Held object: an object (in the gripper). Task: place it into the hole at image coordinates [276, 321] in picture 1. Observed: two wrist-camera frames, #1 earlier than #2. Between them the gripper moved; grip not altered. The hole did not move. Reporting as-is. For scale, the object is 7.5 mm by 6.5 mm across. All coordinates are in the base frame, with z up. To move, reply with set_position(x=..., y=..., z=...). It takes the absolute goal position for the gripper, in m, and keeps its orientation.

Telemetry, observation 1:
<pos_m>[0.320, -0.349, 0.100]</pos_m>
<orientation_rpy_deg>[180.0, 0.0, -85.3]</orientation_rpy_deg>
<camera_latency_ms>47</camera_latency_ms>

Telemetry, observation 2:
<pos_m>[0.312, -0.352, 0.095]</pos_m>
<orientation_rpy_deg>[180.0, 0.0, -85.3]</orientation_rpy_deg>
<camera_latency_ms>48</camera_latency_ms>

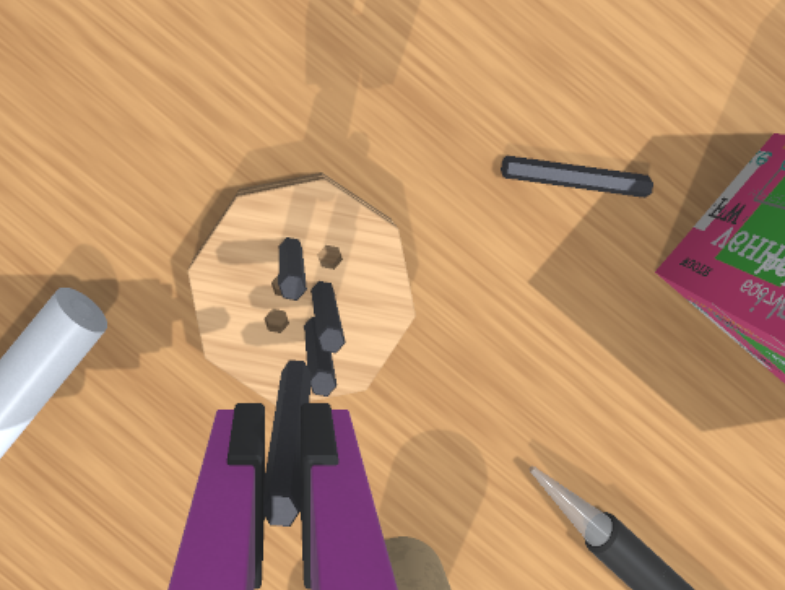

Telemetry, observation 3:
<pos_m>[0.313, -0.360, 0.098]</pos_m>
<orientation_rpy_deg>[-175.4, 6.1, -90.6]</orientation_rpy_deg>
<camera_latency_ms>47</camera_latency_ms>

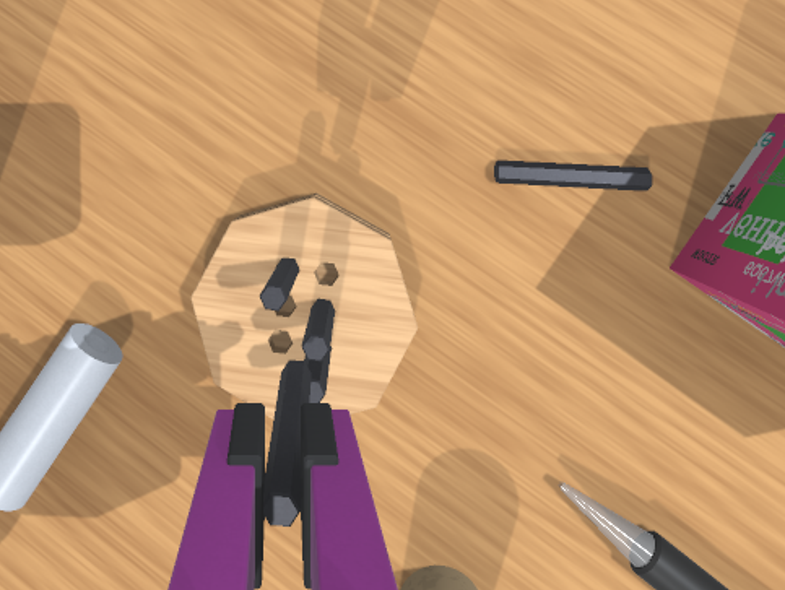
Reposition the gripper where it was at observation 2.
set_position(x=0.312, y=-0.352, z=0.095)
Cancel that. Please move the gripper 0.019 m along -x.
set_position(x=0.294, y=-0.360, z=0.098)
